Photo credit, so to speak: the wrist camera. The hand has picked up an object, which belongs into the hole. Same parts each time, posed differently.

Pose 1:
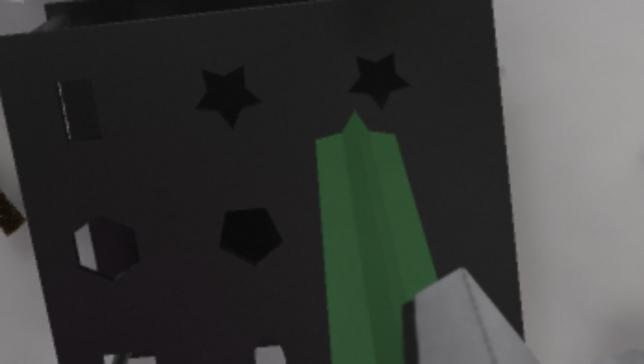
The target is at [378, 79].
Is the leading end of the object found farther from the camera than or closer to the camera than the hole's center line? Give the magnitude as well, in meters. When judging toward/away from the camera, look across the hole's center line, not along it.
closer, 0.0018 m

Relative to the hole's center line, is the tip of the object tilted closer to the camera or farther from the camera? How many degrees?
closer, 2°

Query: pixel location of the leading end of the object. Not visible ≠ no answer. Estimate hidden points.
[355, 147]

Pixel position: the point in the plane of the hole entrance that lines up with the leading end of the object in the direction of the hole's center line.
[361, 72]

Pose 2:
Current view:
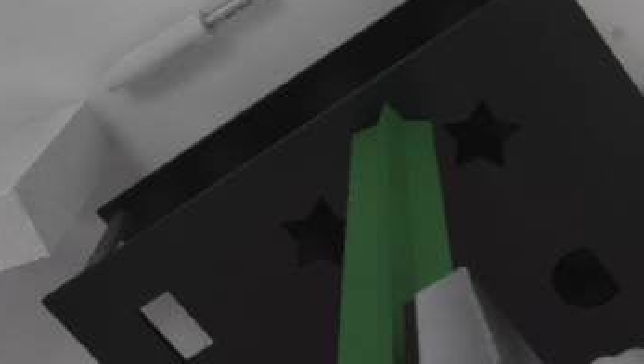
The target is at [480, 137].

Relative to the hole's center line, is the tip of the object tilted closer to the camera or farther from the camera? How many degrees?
0°

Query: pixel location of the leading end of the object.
[393, 138]

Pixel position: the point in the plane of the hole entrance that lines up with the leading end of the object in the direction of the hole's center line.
[393, 137]

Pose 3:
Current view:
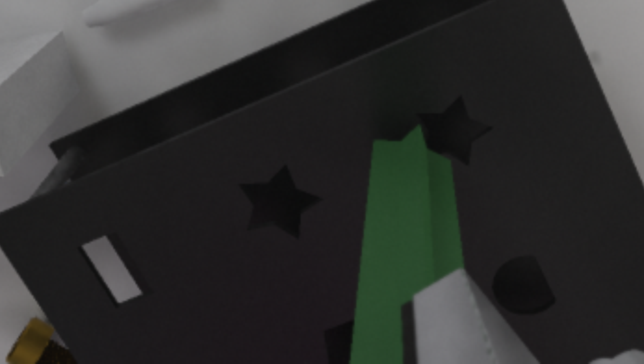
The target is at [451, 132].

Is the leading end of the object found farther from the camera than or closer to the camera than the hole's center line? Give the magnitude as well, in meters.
farther, 0.0039 m

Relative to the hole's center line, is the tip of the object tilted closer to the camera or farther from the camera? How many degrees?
farther, 5°

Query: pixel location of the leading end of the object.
[408, 160]

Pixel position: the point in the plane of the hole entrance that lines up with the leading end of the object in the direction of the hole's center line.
[408, 153]

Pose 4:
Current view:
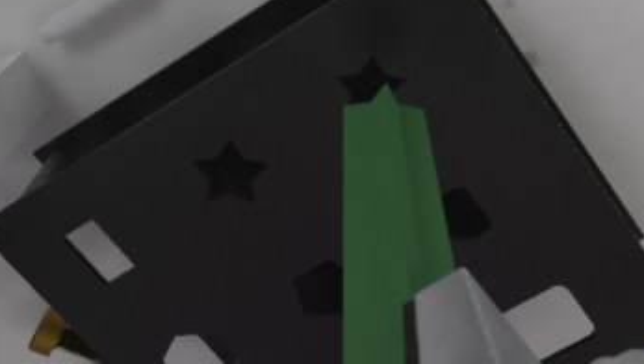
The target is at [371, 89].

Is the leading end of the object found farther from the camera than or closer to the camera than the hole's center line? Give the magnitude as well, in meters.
closer, 0.0041 m

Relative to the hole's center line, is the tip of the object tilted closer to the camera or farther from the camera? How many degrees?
closer, 2°

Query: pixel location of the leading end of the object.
[382, 118]

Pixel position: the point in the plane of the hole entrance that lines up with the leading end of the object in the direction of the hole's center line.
[380, 73]
